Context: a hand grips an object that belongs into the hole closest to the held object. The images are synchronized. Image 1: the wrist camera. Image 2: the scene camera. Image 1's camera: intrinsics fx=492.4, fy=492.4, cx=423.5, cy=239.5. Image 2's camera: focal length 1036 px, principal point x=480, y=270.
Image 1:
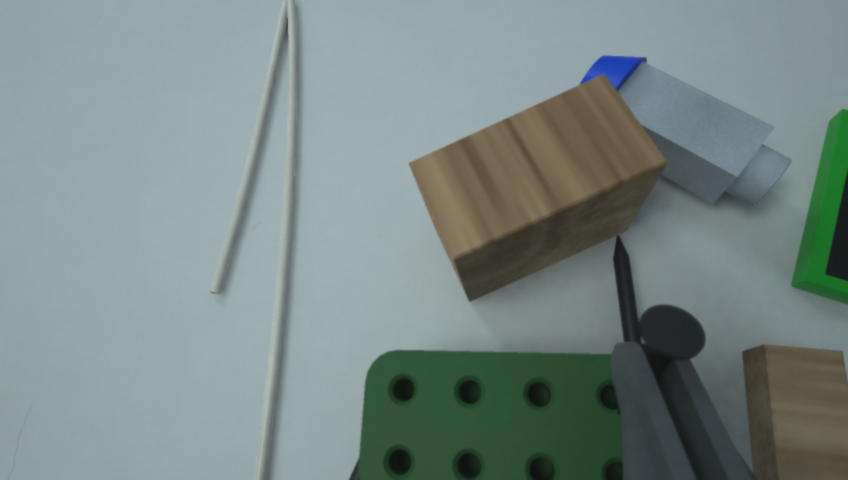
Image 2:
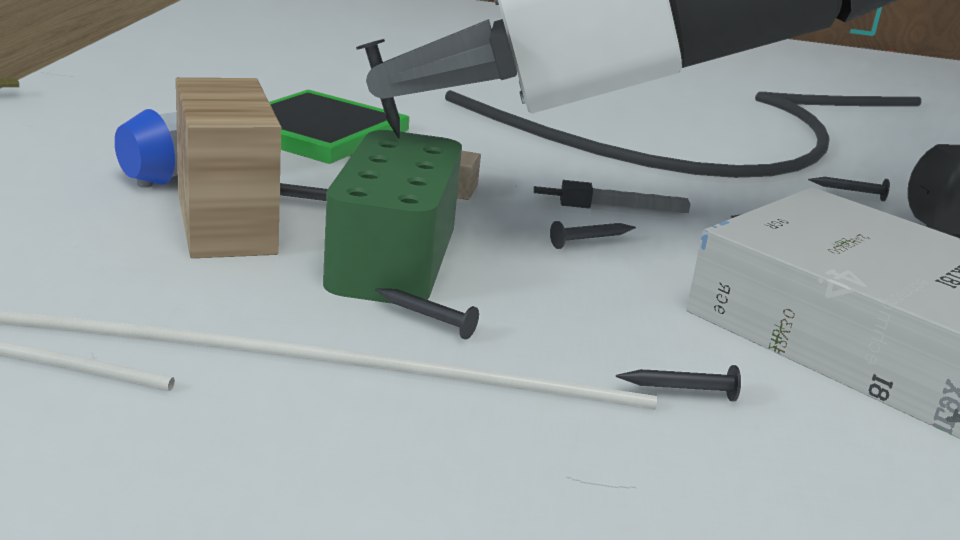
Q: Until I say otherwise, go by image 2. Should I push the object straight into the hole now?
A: No. Tilt the object's back end 21 degrees to the right and 10 degrees toward the viewer, pivoting on its tip. Move the object 4.1 mm to the left. Then guide it straight in.

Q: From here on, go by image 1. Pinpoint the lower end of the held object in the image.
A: x=619, y=413

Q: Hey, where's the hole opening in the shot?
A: x=613, y=396

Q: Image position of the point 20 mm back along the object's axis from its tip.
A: x=643, y=375

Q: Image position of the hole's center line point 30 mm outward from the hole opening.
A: x=642, y=390

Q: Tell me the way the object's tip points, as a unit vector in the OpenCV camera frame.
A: [0.04, 0.67, 0.74]

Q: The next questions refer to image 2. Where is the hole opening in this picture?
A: x=388, y=144

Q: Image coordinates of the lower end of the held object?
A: x=399, y=138

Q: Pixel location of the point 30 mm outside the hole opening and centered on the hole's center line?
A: x=393, y=69

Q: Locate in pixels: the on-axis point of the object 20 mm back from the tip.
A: x=384, y=89

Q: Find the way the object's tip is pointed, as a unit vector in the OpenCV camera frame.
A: [0.27, 0.92, 0.27]

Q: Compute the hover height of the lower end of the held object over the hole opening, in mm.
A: 2.8 mm

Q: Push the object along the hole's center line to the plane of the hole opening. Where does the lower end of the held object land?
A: x=398, y=145

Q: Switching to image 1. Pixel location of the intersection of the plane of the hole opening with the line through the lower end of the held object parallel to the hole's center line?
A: x=617, y=413
